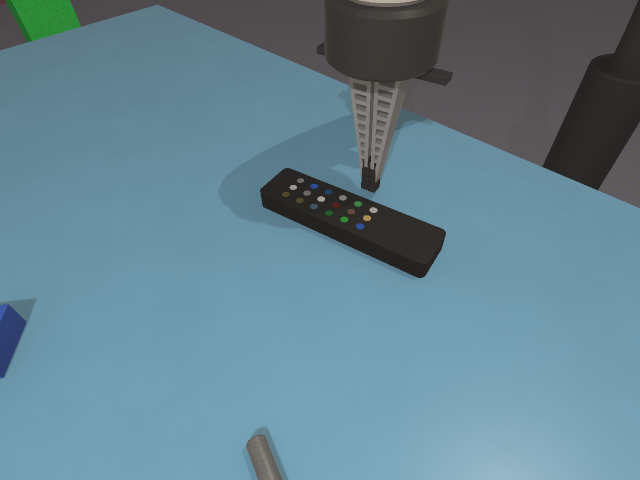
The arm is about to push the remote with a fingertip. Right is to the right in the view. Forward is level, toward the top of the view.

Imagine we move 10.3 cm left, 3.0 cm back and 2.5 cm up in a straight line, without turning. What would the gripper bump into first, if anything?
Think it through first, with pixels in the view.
Path of the gripper's tip: [370, 187] to [259, 189]
Height above the table: 0.8 cm to 3.4 cm
After 2.8 cm, a finger hits the remote at [335, 186].
Answer: The remote
